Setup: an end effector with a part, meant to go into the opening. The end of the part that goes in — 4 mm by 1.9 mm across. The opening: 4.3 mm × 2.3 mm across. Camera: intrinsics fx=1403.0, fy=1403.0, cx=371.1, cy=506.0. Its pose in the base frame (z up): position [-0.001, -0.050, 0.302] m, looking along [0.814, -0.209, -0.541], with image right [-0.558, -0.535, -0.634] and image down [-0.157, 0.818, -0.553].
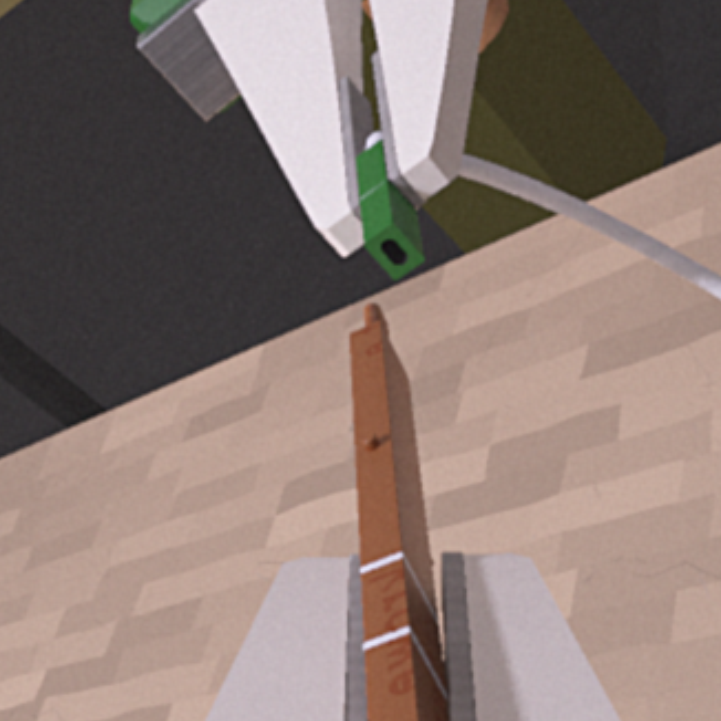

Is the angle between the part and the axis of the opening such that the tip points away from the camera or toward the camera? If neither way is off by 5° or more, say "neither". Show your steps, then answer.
Tip at (375, 317)
50 mm back along its center line: (398, 570)
If it were straight, that would be at (408, 632)
The difference has a component of 58.6 px toward the camera
At about 8.47 px/mm, that's 58.6 / 8.47 = 6.9 mm
Its rear end leans asin(6.9 / 50) = 8° that way, so its tip points away from the camera
=> Away
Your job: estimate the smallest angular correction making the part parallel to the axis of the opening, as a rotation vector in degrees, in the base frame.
[-5, -5, -4]
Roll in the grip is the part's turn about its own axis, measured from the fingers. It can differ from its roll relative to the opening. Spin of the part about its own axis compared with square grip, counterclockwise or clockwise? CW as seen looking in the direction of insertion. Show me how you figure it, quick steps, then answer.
Across its tip, its midline runs from (368, 320) to (383, 313)
Square in the fingers, that would run from (367, 317) to (384, 316)
So it's rolled about 22° counterclockwise
=> Counterclockwise
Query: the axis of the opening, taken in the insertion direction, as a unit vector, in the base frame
[0.75, -0.66, -0.02]
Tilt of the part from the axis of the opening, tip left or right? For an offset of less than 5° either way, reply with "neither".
neither
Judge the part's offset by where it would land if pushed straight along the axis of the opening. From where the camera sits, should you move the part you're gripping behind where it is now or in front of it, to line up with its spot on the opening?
Behind
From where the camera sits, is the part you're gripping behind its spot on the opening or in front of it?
In front
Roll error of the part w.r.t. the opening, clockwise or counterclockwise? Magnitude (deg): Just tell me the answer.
Clockwise, 14°
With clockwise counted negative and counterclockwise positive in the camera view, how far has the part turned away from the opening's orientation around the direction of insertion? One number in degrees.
-14°
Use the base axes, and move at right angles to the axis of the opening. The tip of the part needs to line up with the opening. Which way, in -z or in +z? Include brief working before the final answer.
Move right ≈ 3.0 mm, along [-0.56, -0.62, -0.55]
Move away from the camera ≈ 2.7 mm, along [0.35, 0.43, -0.83]
z: 3.0 × -0.55 + 2.7 × -0.83 = -3.9 mm
=> -z
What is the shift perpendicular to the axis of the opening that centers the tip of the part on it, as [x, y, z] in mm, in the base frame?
[-0.8, -0.8, -3.9]
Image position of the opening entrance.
(394, 252)
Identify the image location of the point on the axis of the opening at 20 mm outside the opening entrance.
(405, 341)
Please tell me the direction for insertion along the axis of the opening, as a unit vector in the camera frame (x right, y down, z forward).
[-0.05, -0.65, 0.76]
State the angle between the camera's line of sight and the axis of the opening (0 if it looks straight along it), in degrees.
30°
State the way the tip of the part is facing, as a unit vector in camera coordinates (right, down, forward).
[-0.03, -0.54, 0.84]
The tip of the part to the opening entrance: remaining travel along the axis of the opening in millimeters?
18.3 mm
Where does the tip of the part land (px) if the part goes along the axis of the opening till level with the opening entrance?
(367, 236)
